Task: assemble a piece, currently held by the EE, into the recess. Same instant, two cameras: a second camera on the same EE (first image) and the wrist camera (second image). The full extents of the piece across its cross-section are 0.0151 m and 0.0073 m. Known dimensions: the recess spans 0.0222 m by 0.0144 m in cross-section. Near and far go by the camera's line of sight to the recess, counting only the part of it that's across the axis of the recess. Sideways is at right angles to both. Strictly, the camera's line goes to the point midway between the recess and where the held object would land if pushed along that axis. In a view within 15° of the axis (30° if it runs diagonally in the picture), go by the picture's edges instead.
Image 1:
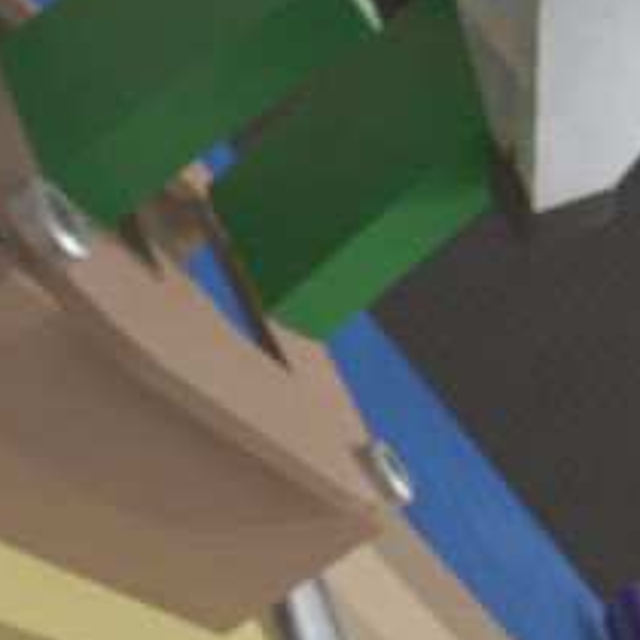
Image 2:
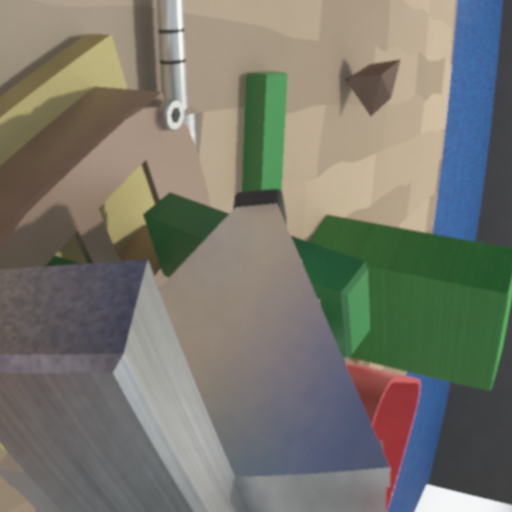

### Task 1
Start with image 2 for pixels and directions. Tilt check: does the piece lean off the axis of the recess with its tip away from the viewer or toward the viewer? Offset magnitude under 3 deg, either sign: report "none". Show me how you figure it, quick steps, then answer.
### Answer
If it were straight, the piece would be seen about 55° from end-on
It's seen about 50° from end-on
Its tail end leans 55 - 50 = 5° toward the viewer, so its tip points away from the viewer
=> Away
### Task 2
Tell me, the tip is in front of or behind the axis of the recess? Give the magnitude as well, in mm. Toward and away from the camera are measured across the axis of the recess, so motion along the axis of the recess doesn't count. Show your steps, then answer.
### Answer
Image 2: tip at (163, 233), recess at (141, 230)
Image 1: tip at (255, 268), recess at (203, 244)
Let g be the gap along the axis, d the offset away from image 2's camera, and s the offset downward in image 2
s ≈ -0.5 mm
In image 2 it looks 4.3 mm out along the axis: 0.8 g + 0.6 d = 4.3
In image 1 it looks 4.2 mm across the axis (down is positive): 1.0 d + 0.01 s = 4.2
Solving: g = 2.2 mm, d = 4.2 mm
=> Behind, 4.2 mm
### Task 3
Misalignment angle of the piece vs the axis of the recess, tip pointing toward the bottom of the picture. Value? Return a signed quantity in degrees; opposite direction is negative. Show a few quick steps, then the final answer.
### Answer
Tip at (163, 233)
30 mm back along its center line: (295, 287)
If it were straight, that would be at (309, 267)
The difference has a component of 22.8 px toward the bottom of the picture
At about 6.09 px/mm, that's 22.8 / 6.09 = 3.7 mm
Its tail end leans asin(3.7 / 30) = 7° that way, so its tip points toward the top of the picture
=> -7
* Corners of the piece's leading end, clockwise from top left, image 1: (206, 201), (250, 226), (307, 339), (262, 316)
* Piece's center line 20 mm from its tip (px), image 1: (439, 109)
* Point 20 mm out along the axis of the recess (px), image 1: (404, 101)
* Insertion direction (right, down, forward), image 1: [-0.82, 0.53, 0.19]
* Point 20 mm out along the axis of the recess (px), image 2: (233, 253)
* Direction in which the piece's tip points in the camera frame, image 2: [-0.82, -0.26, 0.50]
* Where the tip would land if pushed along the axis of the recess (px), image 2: (154, 231)
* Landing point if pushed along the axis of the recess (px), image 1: (234, 284)
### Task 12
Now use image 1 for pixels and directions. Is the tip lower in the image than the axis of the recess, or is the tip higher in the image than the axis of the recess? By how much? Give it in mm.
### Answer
Lower, 4.2 mm
